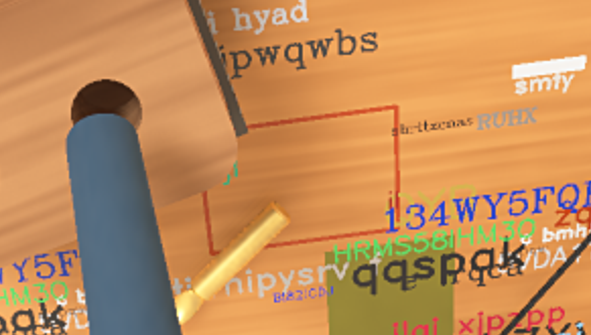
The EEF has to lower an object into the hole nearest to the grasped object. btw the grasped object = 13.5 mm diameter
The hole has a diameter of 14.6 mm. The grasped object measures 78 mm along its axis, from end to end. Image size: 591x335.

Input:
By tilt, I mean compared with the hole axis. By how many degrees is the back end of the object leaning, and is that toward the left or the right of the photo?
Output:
8.6°, toward the right.
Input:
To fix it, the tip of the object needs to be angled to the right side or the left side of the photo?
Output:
It needs to be angled to the right side.
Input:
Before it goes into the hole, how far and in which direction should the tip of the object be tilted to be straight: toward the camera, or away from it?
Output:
16.9° away from the camera
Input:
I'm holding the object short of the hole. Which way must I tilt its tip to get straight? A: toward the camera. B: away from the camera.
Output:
B
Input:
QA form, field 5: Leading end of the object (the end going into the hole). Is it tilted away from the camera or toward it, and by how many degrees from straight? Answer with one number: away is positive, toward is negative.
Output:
-16.9°
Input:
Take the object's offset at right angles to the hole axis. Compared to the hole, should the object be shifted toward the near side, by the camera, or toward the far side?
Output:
Toward the far side, 1.0 mm.
